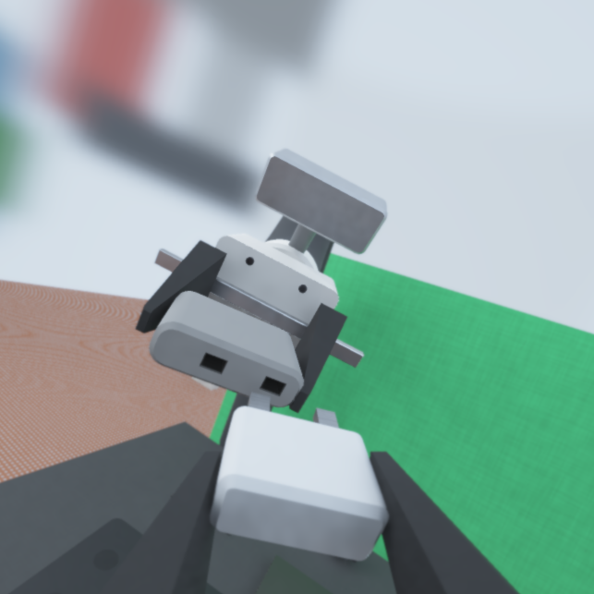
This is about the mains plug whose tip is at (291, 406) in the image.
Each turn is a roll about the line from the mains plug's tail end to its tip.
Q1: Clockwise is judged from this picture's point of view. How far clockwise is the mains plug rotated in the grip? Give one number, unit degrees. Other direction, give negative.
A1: 16

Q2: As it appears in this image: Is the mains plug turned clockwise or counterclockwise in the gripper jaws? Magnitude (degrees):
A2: clockwise, 16°

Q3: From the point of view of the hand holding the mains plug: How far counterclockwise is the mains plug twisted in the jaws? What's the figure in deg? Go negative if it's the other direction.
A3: -16
